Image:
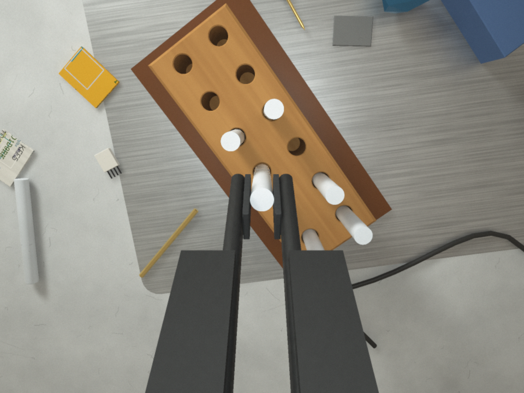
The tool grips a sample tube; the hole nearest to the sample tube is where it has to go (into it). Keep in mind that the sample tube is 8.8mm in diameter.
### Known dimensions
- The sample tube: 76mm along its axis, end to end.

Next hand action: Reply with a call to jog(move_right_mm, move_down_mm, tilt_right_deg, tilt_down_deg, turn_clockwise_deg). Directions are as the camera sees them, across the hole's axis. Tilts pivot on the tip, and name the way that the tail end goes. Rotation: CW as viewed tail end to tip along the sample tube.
jog(0.0, 0.4, 0, 0, 0)
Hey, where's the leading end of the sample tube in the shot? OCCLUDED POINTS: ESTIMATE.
(262, 171)
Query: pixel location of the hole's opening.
(262, 171)
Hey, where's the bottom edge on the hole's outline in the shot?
(262, 180)
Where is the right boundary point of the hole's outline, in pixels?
(271, 171)
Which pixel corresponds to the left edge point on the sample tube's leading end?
(255, 171)
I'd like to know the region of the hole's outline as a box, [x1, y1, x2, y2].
[253, 163, 271, 180]
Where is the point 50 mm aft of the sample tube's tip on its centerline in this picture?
(262, 187)
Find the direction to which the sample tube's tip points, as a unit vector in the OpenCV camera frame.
[0.00, -0.20, 0.98]
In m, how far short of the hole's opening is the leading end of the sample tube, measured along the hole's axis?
Hard to tell from nearly end-on: about 0.000 to 0.008 m. A look from the side would settle it.
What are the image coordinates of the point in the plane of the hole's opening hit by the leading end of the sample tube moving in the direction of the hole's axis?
(262, 171)
